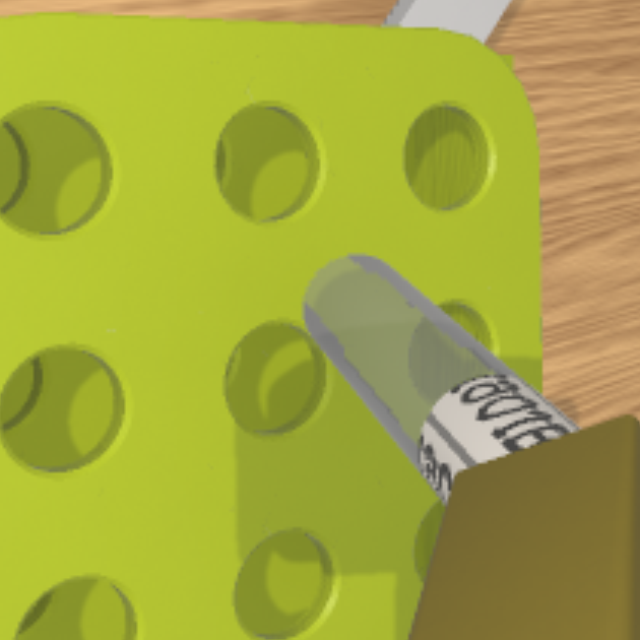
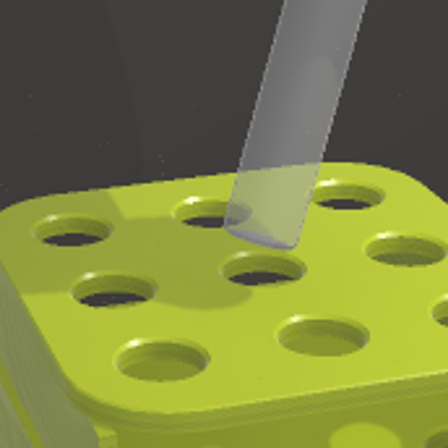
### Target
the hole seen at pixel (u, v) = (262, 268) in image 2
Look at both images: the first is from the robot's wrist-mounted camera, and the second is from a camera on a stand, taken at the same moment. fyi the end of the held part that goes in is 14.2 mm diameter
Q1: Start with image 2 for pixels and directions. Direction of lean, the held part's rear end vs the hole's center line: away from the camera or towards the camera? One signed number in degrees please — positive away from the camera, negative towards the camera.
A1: 14
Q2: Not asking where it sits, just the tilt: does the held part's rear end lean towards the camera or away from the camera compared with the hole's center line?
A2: Away
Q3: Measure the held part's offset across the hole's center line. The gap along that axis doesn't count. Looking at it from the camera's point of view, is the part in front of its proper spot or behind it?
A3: front
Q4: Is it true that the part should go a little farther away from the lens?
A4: Yes
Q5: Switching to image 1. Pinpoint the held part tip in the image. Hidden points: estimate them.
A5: [353, 303]
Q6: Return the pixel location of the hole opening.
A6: [280, 380]
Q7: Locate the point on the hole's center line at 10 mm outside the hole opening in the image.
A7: [318, 390]
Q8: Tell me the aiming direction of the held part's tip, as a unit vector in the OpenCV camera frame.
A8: [-0.40, -0.25, 0.88]
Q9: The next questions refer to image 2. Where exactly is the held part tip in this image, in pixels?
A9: [258, 239]
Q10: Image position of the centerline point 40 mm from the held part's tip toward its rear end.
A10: [317, 28]
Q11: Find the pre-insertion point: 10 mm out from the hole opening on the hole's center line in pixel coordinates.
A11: [263, 220]
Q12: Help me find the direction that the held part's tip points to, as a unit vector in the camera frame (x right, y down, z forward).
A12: [-0.26, 0.96, 0.13]
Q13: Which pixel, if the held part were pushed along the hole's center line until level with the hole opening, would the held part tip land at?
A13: [258, 295]
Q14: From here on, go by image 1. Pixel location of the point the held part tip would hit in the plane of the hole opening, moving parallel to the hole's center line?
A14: [309, 296]
